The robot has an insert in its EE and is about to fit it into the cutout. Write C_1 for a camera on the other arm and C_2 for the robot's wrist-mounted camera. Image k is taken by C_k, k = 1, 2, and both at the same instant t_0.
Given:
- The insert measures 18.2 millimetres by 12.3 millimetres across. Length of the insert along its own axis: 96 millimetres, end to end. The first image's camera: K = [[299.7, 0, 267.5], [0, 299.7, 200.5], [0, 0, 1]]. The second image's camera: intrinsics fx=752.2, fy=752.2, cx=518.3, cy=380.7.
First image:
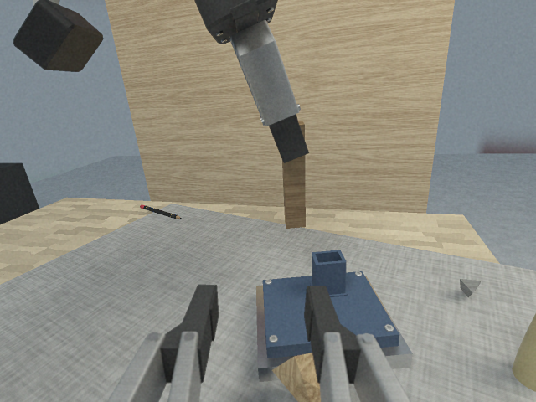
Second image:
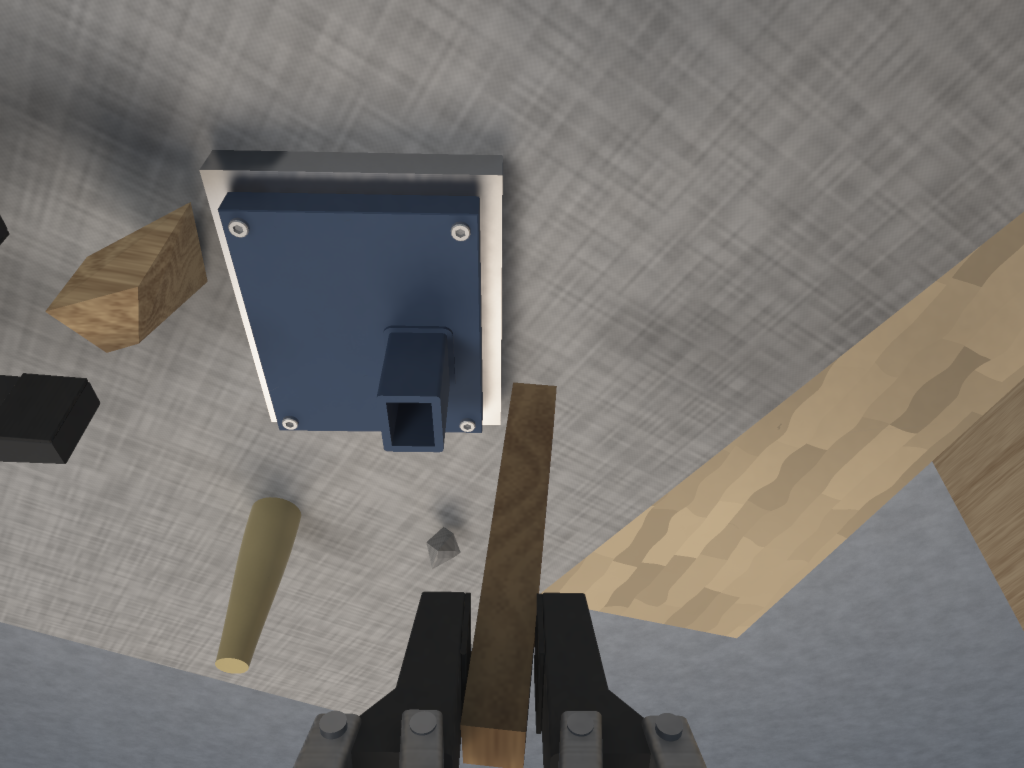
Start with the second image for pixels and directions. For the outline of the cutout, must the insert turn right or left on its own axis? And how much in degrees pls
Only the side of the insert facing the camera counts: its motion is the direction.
0.0°
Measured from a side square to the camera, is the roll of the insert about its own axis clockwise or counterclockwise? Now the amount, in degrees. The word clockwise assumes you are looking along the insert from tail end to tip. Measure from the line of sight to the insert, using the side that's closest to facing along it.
counterclockwise, 2.9°
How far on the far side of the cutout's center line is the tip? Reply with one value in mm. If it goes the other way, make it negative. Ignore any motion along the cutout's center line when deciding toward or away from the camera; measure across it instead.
-26
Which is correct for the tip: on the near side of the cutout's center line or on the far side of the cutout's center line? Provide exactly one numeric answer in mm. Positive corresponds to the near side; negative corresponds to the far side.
26
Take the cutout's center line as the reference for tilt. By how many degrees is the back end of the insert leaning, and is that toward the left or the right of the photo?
5.8°, toward the left.
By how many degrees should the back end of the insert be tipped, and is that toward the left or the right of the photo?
5.8°, toward the right.
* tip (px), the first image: [295, 224]
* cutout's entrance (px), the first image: [328, 257]
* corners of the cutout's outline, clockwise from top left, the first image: [315, 253], [337, 251], [342, 260], [318, 262]
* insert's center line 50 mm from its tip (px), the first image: [293, 175]
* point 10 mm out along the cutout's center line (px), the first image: [328, 246]
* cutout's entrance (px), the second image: [411, 425]
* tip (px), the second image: [533, 407]
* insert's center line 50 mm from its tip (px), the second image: [516, 552]
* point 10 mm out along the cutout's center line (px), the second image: [407, 448]
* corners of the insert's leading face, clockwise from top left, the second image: [513, 382], [556, 385], [553, 430], [512, 427]
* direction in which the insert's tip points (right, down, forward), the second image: [0.10, -0.67, 0.73]
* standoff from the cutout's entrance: 14 mm
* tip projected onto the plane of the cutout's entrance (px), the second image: [532, 373]
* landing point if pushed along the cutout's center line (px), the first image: [295, 237]
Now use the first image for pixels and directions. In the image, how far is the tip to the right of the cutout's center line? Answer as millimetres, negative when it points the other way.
-29
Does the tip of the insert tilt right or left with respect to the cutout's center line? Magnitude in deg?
left, 1.0°
